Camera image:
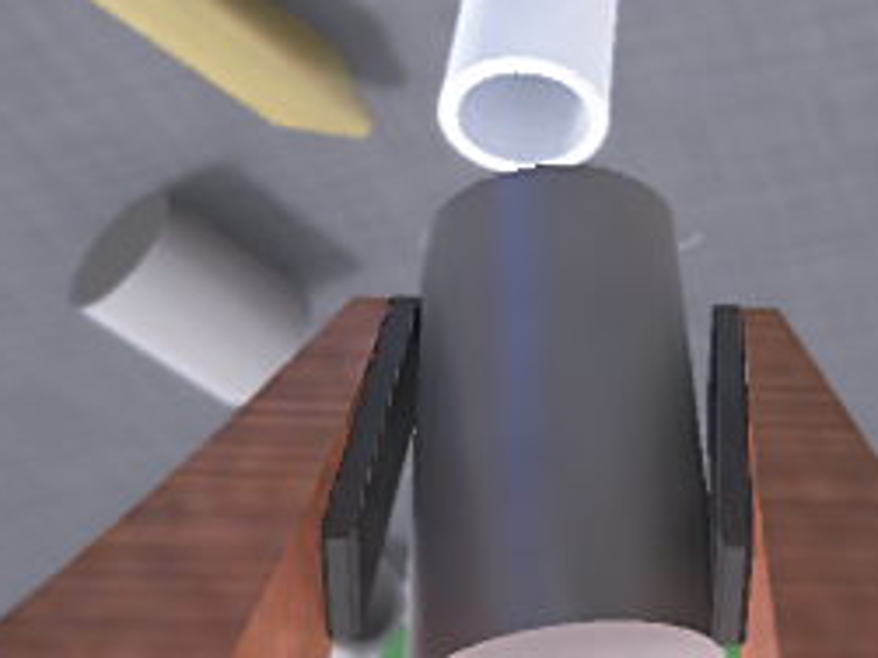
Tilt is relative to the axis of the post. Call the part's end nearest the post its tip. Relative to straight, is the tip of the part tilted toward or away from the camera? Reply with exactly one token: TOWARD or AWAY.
TOWARD
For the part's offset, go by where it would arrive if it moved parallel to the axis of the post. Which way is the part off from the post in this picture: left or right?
right
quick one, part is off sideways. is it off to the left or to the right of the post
to the right
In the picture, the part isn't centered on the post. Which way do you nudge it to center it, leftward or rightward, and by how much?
Leftward, 3.1 mm
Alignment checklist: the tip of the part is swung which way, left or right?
left
